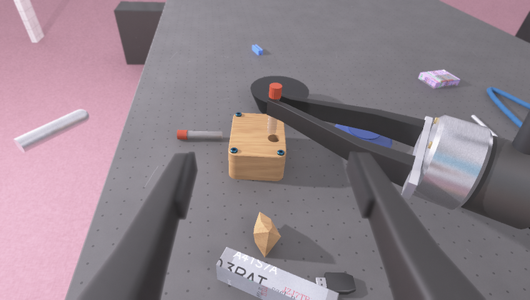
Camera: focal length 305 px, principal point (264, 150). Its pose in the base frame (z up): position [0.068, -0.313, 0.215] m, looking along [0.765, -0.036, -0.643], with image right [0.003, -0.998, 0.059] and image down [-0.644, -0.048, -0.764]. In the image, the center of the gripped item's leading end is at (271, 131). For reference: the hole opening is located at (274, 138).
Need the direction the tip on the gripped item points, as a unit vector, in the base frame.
[0.00, 0.00, -1.00]

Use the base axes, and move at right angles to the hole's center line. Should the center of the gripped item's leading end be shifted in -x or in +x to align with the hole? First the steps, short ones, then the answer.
Move right ≈ 2.8 mm, along [-0.07, -1.00, 0.00]
Move away from the camera ≈ 5.1 mm, along [1.00, -0.07, 0.00]
x: 2.8 × -0.07 + 5.1 × 1.0 = 4.9 mm
Answer: +x

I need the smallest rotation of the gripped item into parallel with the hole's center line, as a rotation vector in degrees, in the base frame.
[0, 0, 0]

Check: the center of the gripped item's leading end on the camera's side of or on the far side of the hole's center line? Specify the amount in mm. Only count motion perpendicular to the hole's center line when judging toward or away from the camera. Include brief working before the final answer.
Tip at (271, 131), hole at (274, 138)
Gap along the axis ≈ 11.2 mm
Pushed straight in, it lands at (270, 141)
Its miss has a component of 3.2 px towards the camera
Scale that way ≈ 0.63 px/mm
Offset = 3.2 / 0.63 = 5.1 mm
Answer: Camera's side, 5.1 mm

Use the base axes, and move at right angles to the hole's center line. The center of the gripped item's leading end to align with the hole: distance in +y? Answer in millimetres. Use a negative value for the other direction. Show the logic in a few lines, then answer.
Move right ≈ 2.8 mm, along [-0.07, -1.00, 0.00]
Move away from the camera ≈ 5.1 mm, along [1.00, -0.07, 0.00]
y: 2.8 × -1.0 + 5.1 × -0.07 = -3.2 mm
Answer: -3.2

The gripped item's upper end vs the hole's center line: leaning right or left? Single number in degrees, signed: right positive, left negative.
0

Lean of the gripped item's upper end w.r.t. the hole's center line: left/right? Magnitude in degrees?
0°
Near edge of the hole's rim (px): (273, 142)
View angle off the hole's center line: 52°
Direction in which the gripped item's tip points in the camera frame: [-0.06, 0.76, 0.64]
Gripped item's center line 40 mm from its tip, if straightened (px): (275, 94)
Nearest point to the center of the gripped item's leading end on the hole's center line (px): (274, 129)
